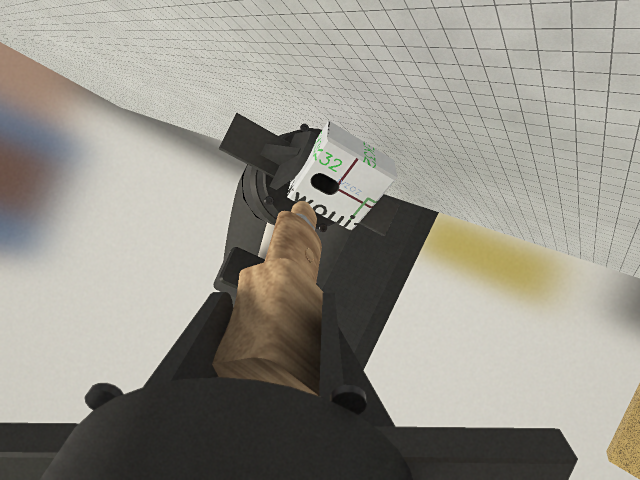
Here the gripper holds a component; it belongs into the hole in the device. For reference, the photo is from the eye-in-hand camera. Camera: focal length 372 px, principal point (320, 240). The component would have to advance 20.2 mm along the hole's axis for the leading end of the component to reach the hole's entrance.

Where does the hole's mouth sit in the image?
(324, 184)

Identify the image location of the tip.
(305, 209)

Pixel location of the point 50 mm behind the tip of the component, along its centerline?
(278, 331)

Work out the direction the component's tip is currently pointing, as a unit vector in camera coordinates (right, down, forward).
[0.12, -0.73, 0.68]

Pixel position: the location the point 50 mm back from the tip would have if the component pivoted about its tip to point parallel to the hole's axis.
(289, 320)

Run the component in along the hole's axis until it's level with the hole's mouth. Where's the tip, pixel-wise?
(310, 180)

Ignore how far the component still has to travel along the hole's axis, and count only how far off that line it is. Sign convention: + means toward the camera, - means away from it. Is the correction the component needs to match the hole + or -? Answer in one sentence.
The correction is -.

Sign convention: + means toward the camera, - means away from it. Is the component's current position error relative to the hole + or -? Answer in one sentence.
The error is +.

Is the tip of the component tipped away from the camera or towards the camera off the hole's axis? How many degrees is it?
Towards, 7°

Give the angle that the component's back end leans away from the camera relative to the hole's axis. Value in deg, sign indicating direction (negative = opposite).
7

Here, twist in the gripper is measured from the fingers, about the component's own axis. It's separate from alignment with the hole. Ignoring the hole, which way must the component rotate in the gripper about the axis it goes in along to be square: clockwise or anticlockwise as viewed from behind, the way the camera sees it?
clockwise

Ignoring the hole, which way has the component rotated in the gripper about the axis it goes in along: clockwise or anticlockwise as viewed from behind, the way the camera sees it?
anticlockwise

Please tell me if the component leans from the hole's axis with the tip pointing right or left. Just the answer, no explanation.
Right

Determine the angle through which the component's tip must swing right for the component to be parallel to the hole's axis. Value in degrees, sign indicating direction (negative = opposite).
-3

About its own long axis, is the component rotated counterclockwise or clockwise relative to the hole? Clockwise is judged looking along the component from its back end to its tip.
Clockwise

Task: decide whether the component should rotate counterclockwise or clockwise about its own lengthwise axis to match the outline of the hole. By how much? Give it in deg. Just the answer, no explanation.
Counterclockwise, 29°
